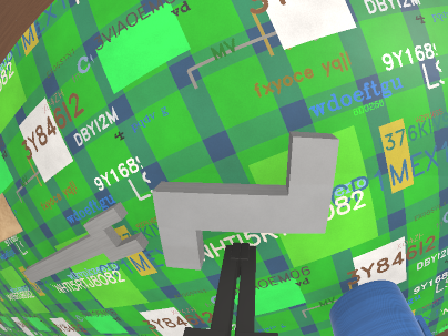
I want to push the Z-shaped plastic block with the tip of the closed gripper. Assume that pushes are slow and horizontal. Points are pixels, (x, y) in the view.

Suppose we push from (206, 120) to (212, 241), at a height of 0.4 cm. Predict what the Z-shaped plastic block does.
It slides, and turns counterclockwise by about 35° (seen from above).
